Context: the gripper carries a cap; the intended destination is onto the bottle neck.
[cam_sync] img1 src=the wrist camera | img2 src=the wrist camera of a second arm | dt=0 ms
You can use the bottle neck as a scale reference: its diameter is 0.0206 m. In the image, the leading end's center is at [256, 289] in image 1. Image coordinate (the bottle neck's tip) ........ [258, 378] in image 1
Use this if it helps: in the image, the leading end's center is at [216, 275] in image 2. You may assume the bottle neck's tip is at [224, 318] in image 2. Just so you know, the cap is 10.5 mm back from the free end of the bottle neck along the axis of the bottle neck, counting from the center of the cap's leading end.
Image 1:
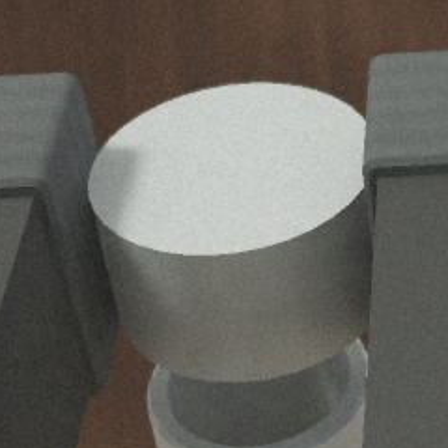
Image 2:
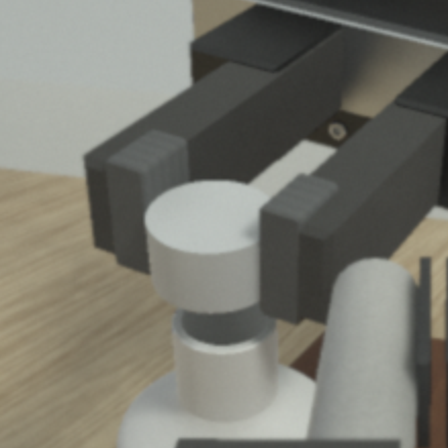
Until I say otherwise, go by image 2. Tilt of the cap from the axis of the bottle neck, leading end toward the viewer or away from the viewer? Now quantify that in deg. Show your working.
Leading end at [216, 275]
10 mm back along its center line: [213, 232]
If it were straight, that would be at [213, 231]
The difference has a component of 0.5 px toward the viewer
At about 2.98 px/mm, that's 0.5 / 2.98 = 0.2 mm
Its back end leans asin(0.2 / 10) = 1° that way, so its leading end points away from the viewer
Final answer: away, 1°
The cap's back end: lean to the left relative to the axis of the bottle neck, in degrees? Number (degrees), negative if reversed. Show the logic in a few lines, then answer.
Leading end at [216, 275]
10 mm back along its center line: [213, 232]
If it were straight, that would be at [213, 231]
The difference has a component of 0.5 px to the left
At about 5.48 px/mm, that's 0.5 / 5.48 = 0.1 mm
Its back end leans asin(0.1 / 10) = 1° that way, so its leading end points to the right
Final answer: +1
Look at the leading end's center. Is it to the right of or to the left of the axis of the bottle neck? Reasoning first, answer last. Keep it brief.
Leading end at [216, 275], bottle neck at [224, 318]
Gap along the axis ≈ 10.5 mm
Pushed straight on, it lands at [218, 317]
Its miss has a component of 6.6 px to the left
Scale that way ≈ 5.17 px/mm
Offset = 6.6 / 5.17 = 1.3 mm
Final answer: left
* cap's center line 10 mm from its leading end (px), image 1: [239, 199]
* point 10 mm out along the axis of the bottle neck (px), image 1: [242, 297]
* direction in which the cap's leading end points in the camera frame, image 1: [0.07, 0.80, 0.59]
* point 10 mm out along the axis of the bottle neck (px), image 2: [223, 277]
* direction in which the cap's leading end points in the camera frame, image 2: [-0.06, 0.80, 0.60]
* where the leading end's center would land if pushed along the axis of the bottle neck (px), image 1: [272, 374]
